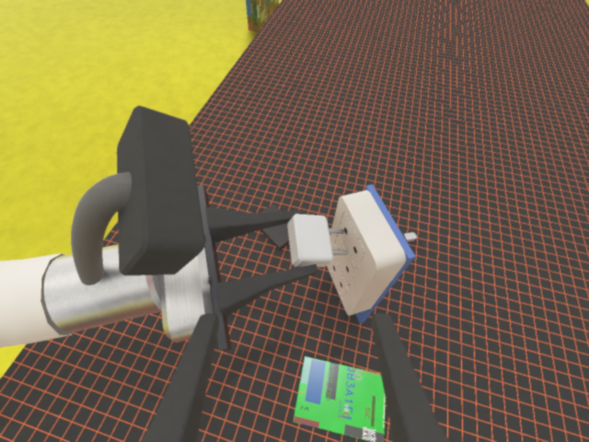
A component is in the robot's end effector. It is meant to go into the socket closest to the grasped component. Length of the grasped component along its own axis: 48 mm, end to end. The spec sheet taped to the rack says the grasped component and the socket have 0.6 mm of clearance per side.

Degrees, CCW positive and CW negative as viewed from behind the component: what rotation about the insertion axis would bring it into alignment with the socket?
10.2°
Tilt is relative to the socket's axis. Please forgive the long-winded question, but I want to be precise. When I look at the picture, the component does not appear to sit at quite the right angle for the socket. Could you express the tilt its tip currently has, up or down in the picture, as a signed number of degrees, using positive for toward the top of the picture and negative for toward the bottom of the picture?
-14.8°
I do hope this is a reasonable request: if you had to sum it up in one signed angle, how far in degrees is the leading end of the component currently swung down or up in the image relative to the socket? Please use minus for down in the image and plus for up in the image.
-14.8°
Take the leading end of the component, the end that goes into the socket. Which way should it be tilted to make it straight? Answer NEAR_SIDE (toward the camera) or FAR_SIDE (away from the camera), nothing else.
NEAR_SIDE
